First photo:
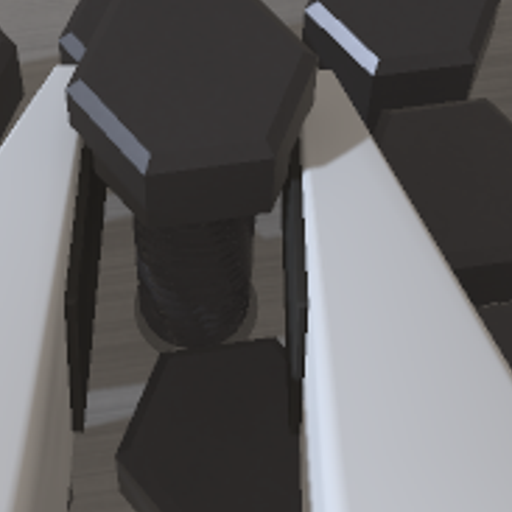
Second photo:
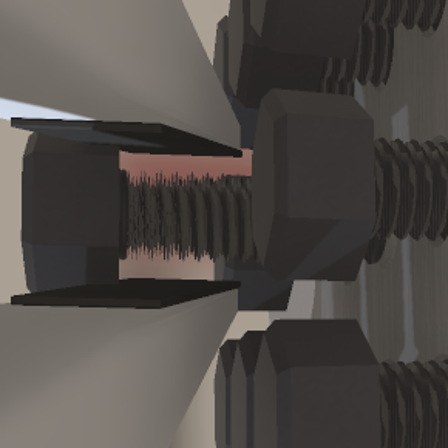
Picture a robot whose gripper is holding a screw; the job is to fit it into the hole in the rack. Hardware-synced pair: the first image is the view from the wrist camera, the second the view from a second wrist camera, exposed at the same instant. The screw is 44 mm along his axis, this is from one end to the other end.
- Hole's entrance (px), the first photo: (196, 306)
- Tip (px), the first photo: (194, 301)
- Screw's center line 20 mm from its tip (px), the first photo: (194, 207)
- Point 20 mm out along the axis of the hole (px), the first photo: (195, 213)
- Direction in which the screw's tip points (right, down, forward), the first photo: [-0.02, 0.51, 0.86]
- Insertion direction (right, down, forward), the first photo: [-0.02, 0.51, 0.86]
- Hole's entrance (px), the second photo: (385, 222)
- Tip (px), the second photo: (377, 223)
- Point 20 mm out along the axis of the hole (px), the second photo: (239, 217)
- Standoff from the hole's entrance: 1.2 mm
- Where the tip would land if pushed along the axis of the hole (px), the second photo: (385, 223)
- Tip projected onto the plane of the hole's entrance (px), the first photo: (195, 306)
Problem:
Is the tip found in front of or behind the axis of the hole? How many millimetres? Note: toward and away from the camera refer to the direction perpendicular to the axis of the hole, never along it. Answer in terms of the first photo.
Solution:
0.0 mm
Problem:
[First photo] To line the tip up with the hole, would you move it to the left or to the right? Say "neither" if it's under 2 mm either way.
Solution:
neither
